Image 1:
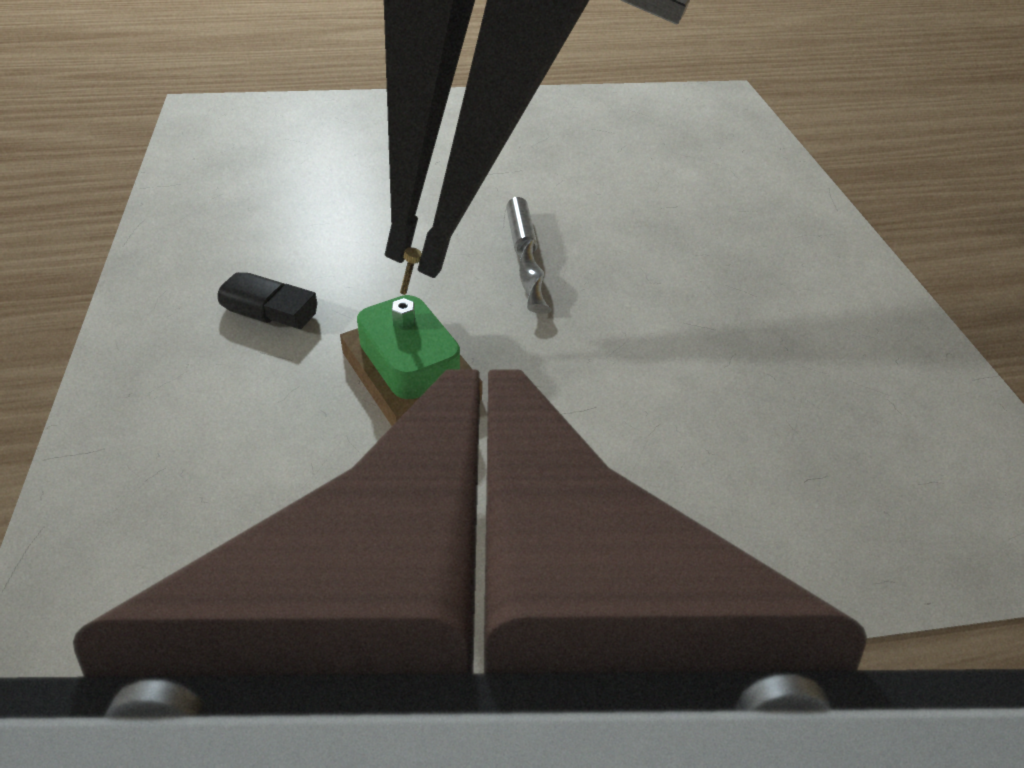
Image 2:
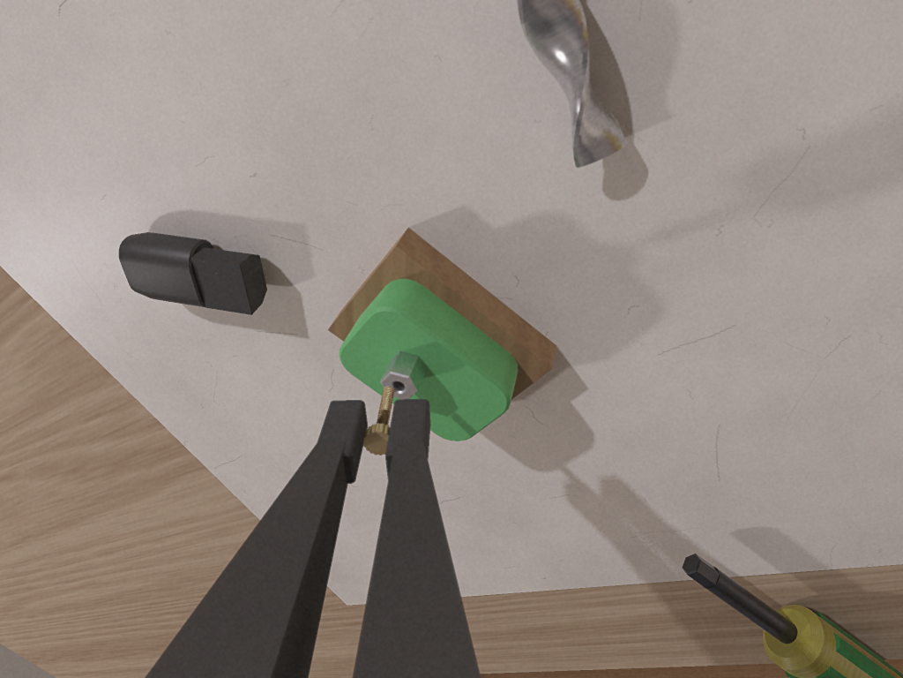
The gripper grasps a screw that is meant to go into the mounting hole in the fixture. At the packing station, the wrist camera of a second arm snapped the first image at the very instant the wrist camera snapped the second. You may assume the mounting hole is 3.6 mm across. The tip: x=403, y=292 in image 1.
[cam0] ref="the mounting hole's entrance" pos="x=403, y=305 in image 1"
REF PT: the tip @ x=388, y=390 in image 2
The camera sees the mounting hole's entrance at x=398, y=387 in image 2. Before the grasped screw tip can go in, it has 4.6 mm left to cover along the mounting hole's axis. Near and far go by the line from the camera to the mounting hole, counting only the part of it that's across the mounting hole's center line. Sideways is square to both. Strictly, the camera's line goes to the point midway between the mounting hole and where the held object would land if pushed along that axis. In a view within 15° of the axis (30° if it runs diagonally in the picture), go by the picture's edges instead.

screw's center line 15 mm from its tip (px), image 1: x=410, y=264
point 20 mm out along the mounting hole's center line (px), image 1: x=400, y=267
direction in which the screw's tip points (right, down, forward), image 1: [-0.29, 0.70, 0.65]
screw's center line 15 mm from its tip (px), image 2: x=381, y=426
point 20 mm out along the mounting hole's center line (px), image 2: x=373, y=441
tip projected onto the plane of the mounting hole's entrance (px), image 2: x=394, y=379
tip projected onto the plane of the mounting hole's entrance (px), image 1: x=403, y=301
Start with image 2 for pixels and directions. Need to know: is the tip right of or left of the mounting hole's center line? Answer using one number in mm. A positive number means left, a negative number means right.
1.9
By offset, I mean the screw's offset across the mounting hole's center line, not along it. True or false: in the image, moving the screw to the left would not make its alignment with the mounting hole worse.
False
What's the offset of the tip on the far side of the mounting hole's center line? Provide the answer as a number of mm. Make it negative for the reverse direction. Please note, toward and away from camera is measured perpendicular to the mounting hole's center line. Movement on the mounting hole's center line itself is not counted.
-2.2
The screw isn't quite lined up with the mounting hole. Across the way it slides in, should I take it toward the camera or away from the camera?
away
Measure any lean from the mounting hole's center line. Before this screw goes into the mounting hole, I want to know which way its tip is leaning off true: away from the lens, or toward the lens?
Away from the lens
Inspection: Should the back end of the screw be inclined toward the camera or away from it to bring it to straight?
The back end should be inclined 12° away from the camera.
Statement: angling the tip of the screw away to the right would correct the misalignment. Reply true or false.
true
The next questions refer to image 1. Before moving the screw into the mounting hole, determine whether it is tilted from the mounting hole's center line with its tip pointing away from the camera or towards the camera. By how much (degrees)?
0°
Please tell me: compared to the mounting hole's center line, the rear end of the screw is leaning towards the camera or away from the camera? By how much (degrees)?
0°
